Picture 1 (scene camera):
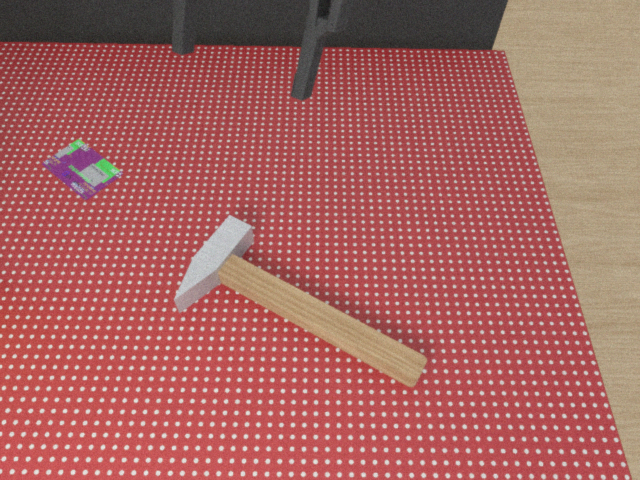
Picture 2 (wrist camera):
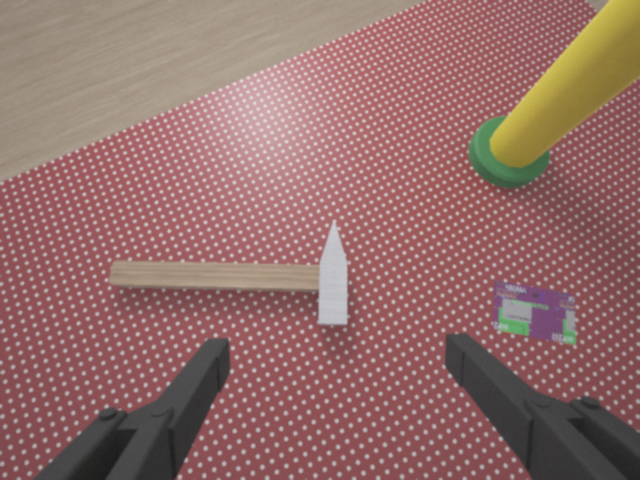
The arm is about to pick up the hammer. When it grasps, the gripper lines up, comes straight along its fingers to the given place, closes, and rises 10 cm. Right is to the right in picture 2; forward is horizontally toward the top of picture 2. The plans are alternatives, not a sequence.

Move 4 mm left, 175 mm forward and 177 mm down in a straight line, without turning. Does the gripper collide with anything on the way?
No.

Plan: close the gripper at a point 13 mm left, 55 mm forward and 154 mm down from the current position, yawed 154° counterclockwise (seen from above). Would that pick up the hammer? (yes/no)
no

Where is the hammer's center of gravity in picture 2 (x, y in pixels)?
(319, 281)
